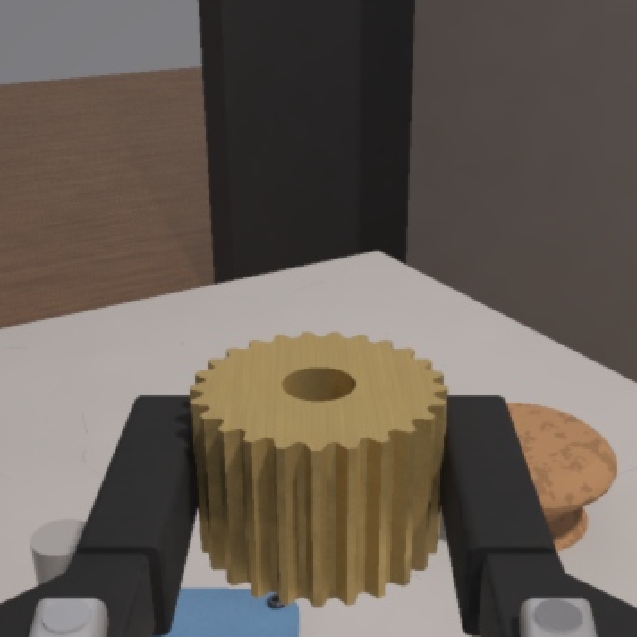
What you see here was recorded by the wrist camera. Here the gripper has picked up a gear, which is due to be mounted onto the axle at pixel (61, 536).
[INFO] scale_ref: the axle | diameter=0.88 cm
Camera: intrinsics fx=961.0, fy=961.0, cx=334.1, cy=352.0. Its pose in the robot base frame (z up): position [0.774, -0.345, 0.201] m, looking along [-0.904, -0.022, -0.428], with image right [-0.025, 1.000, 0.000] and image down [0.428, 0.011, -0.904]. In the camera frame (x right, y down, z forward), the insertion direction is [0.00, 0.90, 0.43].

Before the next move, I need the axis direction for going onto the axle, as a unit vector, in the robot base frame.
[0.00, 0.00, -1.00]

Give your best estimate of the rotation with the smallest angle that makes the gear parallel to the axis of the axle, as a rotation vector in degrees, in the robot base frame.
[0, 0, 0]

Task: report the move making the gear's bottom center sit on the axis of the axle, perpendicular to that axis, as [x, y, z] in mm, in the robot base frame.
[1.2, -37.2, 0.0]

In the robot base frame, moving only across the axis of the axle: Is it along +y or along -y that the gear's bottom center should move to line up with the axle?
-y

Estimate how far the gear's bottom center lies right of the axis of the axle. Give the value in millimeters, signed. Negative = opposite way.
+36.7
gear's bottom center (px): (320, 528)
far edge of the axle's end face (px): (63, 519)
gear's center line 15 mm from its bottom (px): (319, 437)
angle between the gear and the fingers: 90°
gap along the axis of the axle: 1.3 mm
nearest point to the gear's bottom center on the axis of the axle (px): (60, 529)
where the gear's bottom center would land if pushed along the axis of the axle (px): (320, 535)
